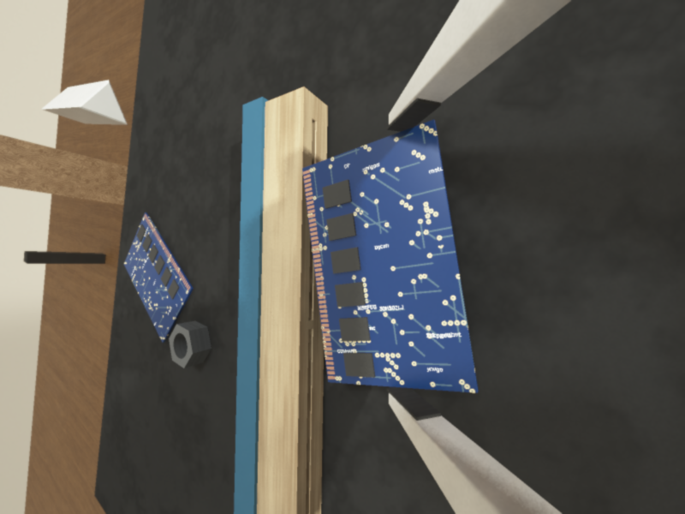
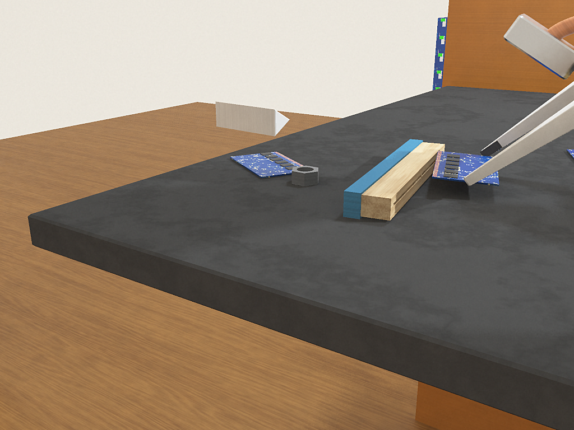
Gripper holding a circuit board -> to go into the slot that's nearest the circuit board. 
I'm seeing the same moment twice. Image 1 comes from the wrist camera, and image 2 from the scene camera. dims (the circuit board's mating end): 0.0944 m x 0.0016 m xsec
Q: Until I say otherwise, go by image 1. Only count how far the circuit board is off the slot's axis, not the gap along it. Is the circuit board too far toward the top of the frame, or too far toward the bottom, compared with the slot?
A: Too far toward the bottom
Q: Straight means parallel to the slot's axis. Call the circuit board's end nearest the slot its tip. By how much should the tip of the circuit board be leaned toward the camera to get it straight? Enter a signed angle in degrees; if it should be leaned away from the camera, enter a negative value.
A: -3°
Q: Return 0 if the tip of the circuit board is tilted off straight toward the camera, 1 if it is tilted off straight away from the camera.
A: 0
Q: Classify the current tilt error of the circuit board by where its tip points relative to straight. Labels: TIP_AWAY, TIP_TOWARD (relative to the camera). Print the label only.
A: TIP_TOWARD
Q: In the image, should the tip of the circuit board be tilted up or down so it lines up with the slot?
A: up
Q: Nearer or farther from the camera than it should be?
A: nearer
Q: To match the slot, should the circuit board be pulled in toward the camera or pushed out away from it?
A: Pushed out
